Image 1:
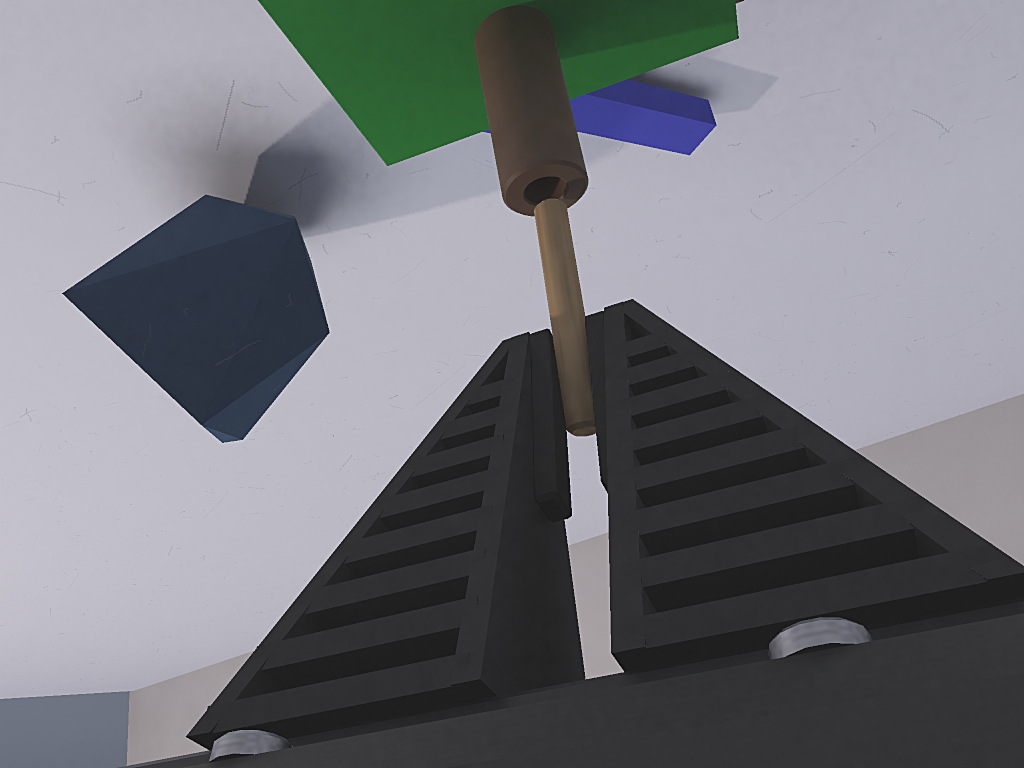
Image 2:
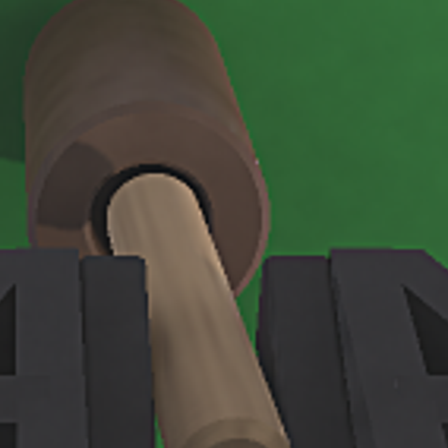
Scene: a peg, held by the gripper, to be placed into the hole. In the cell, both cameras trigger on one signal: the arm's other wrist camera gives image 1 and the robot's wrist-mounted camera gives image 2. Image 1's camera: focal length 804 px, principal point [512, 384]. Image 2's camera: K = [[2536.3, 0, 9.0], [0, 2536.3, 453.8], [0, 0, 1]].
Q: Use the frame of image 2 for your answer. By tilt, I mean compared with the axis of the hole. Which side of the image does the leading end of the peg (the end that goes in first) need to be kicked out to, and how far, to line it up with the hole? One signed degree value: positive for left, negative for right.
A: -2.2°
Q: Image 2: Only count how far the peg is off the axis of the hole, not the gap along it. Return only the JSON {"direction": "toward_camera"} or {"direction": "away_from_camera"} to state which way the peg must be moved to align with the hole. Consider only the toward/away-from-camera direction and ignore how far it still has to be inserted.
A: {"direction": "away_from_camera"}
